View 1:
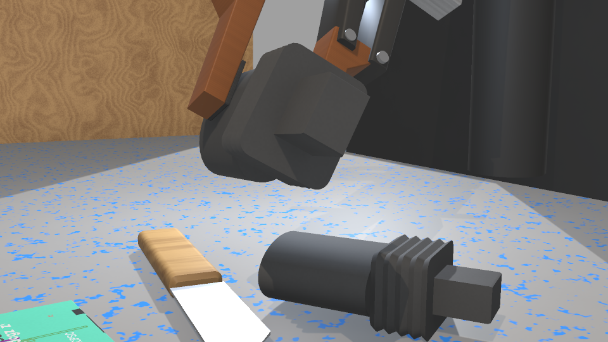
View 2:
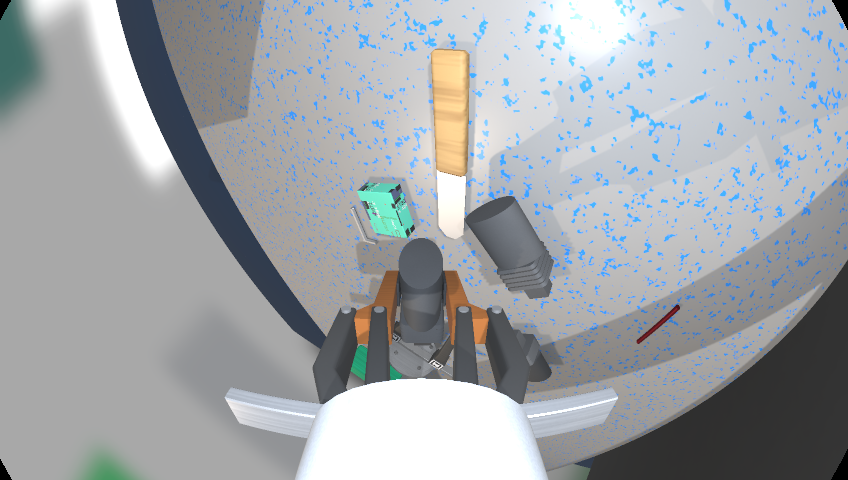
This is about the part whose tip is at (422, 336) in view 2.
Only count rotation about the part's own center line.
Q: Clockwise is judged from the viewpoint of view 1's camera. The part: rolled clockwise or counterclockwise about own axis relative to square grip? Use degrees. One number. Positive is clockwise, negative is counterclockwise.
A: -1
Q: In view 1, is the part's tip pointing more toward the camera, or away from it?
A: Toward
